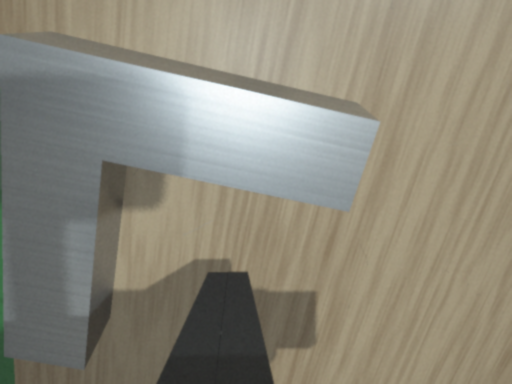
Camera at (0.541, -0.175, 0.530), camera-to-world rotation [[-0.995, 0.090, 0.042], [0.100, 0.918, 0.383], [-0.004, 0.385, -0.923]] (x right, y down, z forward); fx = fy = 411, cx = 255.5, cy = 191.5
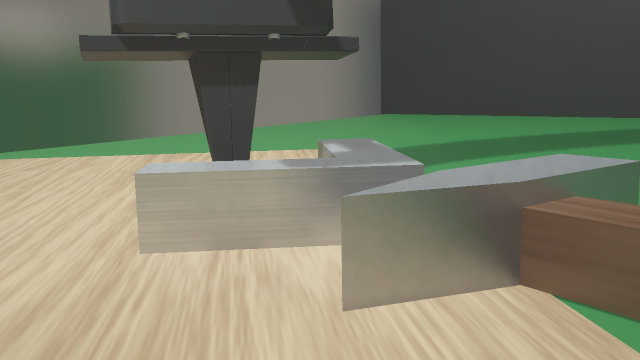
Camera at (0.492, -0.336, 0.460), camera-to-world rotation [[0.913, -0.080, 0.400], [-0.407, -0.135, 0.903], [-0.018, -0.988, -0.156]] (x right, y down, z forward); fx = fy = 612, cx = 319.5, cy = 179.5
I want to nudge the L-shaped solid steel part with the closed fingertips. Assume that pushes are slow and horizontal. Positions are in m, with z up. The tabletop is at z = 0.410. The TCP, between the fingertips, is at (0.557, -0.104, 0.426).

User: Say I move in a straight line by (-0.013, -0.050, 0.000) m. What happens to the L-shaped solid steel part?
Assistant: It slides, and turns counterclockwise by about 20° (seen from above).

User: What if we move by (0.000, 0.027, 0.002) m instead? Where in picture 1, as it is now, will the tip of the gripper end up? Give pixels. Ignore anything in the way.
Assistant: (237, 353)
